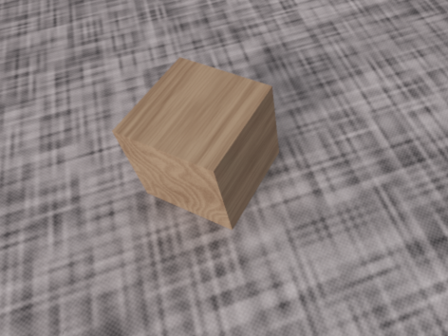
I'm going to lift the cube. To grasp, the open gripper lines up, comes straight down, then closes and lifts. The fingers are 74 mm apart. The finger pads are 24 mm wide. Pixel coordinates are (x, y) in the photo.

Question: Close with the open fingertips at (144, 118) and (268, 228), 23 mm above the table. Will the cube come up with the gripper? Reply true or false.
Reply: true
